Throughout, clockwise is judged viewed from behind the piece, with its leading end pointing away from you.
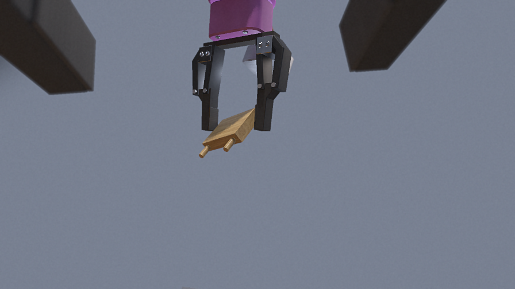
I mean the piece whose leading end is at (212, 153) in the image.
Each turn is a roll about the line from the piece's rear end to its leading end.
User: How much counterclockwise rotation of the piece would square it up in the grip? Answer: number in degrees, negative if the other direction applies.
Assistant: 19
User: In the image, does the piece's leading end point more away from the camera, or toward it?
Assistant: Toward
